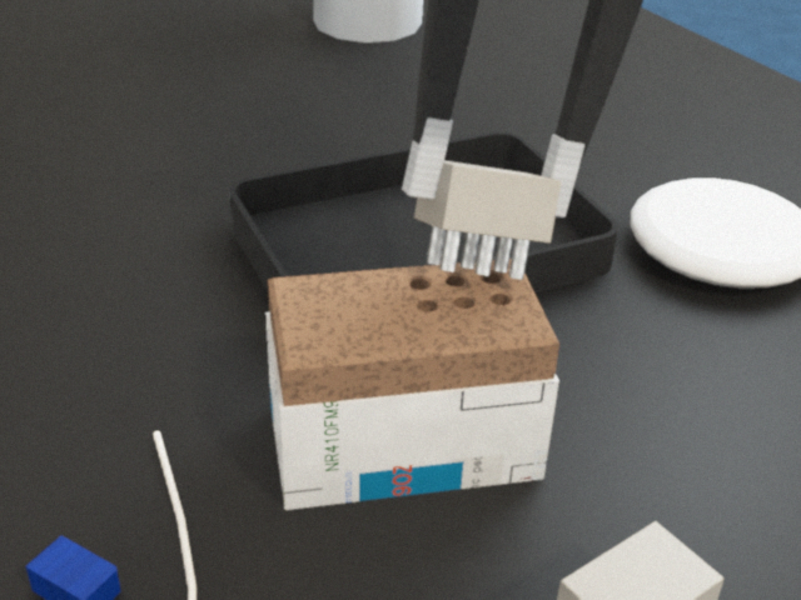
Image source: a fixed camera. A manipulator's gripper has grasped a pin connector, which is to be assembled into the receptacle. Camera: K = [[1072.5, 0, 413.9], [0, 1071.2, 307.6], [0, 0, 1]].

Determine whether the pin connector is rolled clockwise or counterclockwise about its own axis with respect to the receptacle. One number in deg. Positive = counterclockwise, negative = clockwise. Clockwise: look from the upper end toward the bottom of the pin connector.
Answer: 6
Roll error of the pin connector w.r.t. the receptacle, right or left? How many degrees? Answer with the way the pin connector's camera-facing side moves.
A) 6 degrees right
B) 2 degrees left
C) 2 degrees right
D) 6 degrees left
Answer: A
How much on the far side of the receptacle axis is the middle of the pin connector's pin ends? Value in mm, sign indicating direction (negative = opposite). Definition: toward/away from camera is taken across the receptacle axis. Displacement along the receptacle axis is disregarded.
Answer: 2
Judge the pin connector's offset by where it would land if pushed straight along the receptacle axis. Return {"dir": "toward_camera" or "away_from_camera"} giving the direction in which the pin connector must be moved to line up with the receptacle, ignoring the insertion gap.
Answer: {"dir": "toward_camera"}
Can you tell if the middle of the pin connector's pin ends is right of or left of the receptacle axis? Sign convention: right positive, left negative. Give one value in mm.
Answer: 4
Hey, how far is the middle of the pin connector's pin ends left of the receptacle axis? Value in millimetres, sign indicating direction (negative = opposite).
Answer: -4
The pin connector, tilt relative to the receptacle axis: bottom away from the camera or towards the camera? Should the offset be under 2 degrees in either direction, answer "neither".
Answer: towards
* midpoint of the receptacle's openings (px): [459, 290]
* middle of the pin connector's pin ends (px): [474, 270]
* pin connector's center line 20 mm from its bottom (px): [485, 209]
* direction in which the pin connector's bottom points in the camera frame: [-0.16, 0.97, 0.16]
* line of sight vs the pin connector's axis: 83 degrees
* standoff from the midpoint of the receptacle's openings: 7 mm
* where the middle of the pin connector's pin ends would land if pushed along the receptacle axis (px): [473, 287]
